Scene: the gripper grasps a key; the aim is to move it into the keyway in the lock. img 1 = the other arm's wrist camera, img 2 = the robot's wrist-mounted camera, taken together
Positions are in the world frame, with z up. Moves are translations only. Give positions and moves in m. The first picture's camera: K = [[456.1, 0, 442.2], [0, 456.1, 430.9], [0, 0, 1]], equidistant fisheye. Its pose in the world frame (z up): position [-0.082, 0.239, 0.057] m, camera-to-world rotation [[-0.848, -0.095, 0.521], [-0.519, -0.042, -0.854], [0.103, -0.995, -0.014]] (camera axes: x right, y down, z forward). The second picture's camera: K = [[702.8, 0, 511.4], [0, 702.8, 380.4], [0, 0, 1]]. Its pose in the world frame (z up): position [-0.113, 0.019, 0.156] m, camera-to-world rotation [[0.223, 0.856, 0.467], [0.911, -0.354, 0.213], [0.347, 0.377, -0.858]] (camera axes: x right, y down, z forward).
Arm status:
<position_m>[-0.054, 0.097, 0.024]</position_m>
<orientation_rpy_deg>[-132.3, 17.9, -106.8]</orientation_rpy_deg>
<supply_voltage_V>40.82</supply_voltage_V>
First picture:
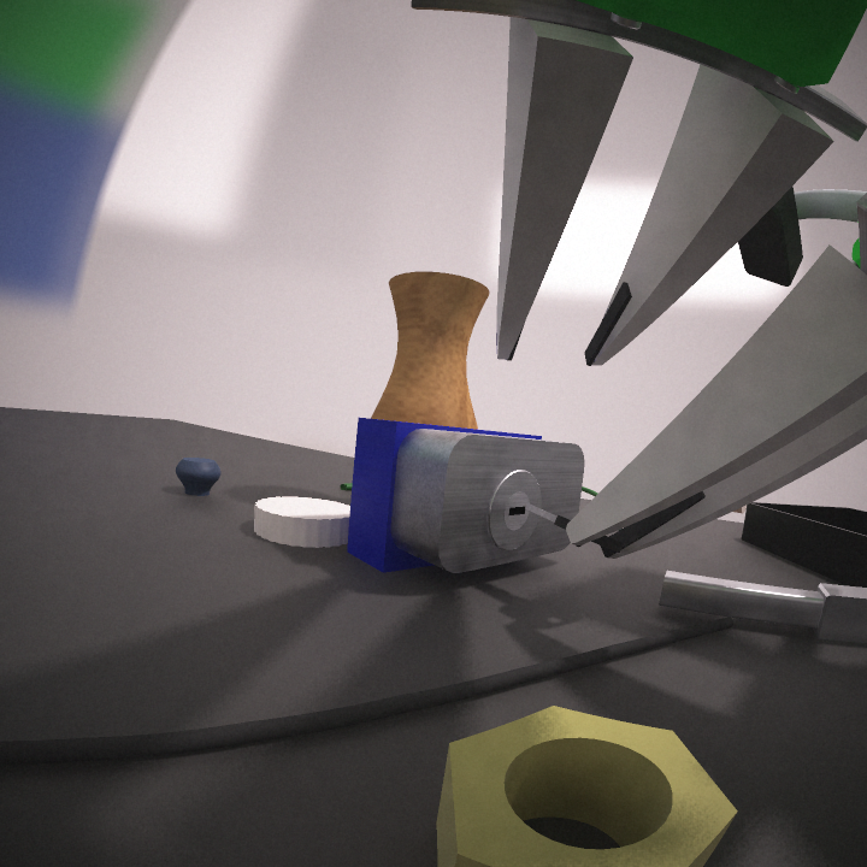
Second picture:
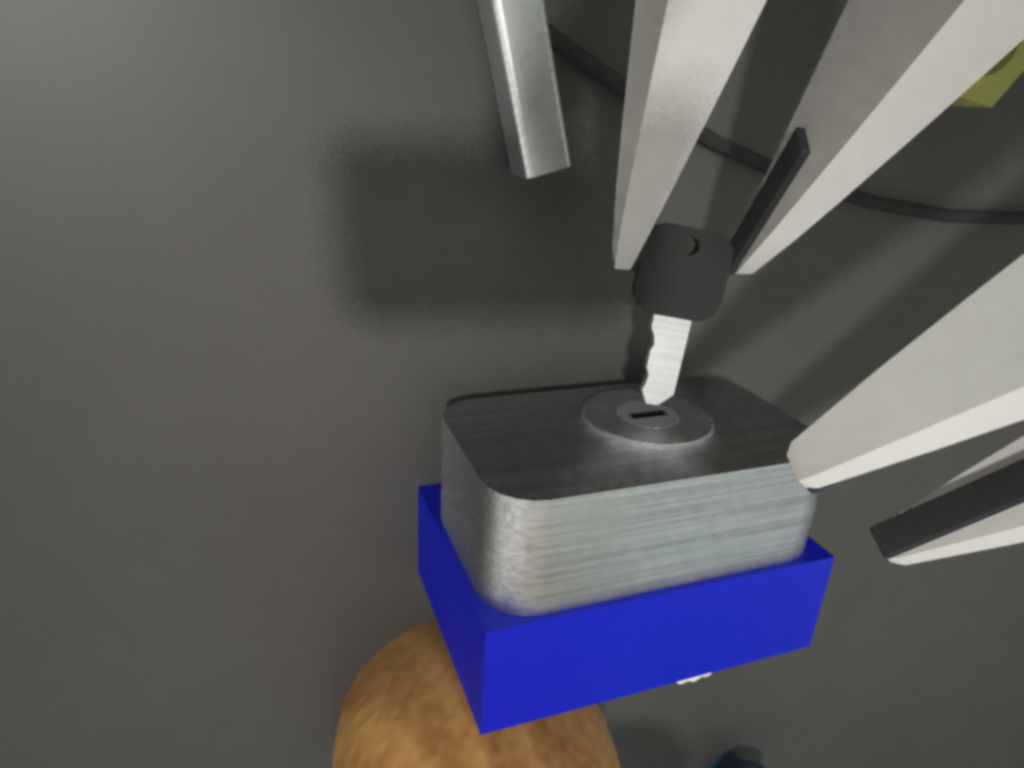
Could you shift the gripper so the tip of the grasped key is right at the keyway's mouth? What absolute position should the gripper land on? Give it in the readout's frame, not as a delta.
[-0.050, 0.097, 0.022]

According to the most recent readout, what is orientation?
[-132.3, 17.9, -106.8]
